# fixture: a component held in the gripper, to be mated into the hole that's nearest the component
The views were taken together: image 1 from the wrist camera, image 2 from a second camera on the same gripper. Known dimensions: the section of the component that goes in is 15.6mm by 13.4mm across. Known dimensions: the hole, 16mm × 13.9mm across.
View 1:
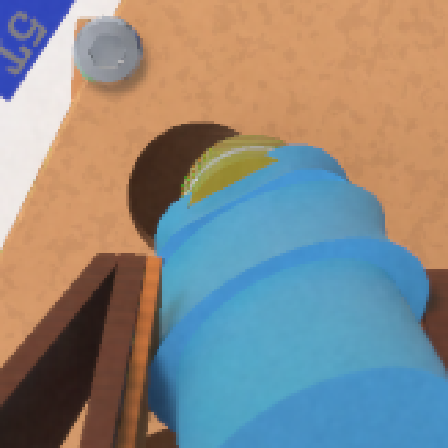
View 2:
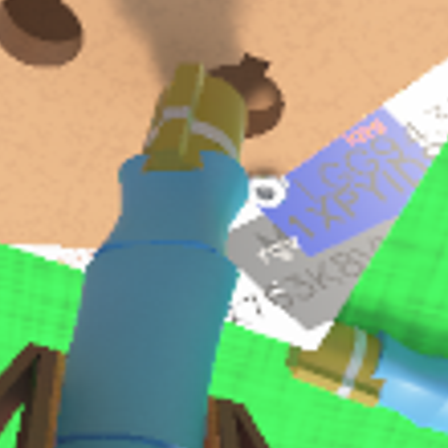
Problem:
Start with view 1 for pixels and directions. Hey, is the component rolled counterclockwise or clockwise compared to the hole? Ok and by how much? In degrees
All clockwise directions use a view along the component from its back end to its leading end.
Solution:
30° counterclockwise
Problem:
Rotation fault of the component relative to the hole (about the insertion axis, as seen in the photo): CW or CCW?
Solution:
CCW
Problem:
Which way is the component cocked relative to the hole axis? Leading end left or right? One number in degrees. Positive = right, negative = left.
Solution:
0
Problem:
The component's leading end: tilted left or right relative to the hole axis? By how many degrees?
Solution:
0°
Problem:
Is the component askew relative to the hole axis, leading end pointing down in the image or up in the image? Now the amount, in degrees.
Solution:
0°
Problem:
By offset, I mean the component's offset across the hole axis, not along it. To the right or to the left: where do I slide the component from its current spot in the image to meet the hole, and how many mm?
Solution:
To the left, 4.7 mm
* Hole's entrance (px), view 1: (200, 194)
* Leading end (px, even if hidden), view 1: (251, 204)
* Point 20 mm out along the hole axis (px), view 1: (204, 226)
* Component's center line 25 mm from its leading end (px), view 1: (263, 248)
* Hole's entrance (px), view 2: (237, 102)
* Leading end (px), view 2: (202, 109)
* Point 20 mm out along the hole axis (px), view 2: (216, 194)
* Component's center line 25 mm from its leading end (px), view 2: (172, 229)
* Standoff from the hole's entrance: 4.3 mm
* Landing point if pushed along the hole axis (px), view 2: (207, 90)
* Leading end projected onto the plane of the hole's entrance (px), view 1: (249, 198)
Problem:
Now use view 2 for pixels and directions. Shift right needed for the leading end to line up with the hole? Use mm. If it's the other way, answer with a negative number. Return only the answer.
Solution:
+4.7
